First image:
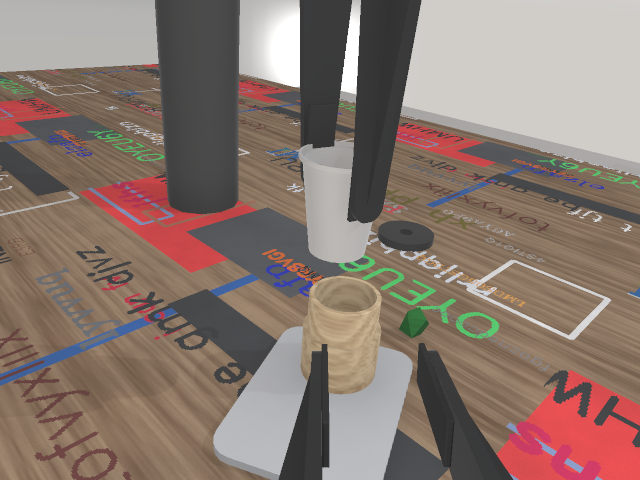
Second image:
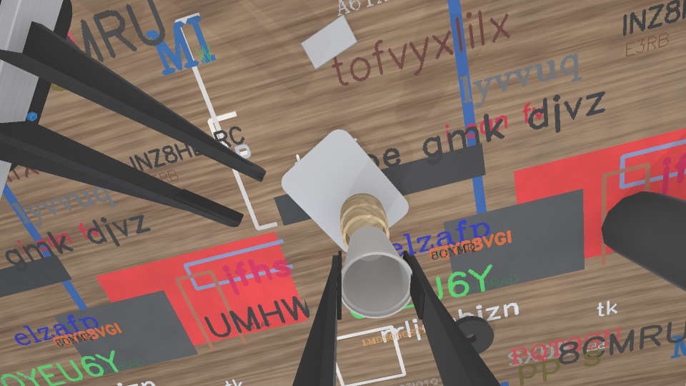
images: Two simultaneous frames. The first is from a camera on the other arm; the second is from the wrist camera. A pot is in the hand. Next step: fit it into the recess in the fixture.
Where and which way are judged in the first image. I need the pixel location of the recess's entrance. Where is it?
(345, 294)

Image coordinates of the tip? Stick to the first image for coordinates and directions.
(336, 249)

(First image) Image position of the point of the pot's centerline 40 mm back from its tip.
(344, 163)

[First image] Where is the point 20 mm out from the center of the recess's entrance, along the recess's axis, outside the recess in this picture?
(349, 257)

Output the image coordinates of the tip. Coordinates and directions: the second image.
(368, 244)

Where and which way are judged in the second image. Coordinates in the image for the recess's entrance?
(366, 236)

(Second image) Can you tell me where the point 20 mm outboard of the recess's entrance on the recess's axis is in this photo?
(368, 250)

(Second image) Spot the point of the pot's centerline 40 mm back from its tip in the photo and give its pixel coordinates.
(375, 281)

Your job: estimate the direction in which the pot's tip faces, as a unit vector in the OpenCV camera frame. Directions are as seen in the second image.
[0.00, -0.30, 0.95]

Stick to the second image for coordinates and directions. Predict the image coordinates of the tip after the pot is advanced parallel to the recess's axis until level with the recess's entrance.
(365, 227)

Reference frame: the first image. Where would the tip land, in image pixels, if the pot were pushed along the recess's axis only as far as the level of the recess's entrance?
(332, 298)

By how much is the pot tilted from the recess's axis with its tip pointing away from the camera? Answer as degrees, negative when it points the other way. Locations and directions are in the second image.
0

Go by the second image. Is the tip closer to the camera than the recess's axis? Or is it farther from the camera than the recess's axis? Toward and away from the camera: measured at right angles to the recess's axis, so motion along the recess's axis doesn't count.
closer

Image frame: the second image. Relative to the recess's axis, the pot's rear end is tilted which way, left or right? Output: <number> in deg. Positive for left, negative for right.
0
